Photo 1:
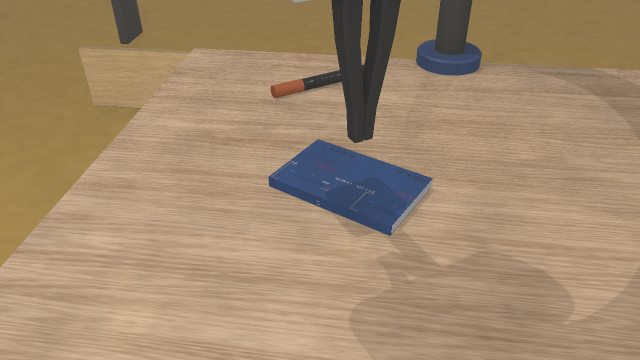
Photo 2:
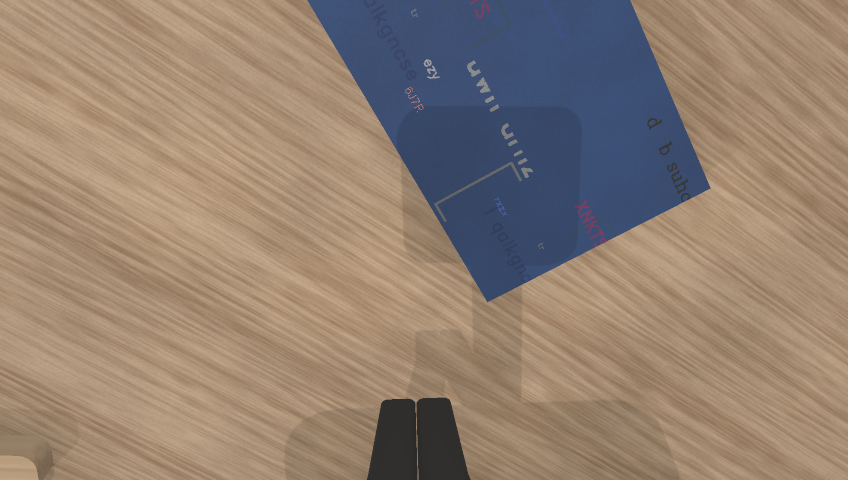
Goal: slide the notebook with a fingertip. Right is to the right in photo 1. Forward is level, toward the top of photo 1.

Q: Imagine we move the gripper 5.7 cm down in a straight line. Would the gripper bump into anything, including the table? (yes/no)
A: no
